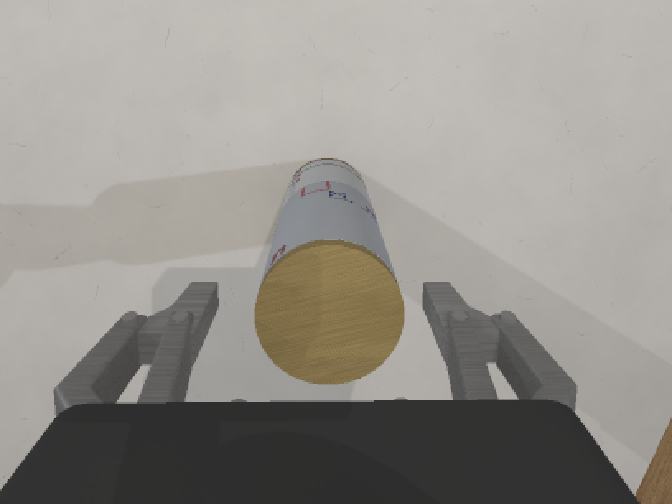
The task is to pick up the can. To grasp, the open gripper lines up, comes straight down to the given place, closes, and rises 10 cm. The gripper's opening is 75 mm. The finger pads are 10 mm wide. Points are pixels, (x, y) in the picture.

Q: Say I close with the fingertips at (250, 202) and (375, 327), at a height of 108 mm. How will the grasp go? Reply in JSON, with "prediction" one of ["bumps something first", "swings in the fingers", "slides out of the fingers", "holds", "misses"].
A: {"prediction": "holds"}
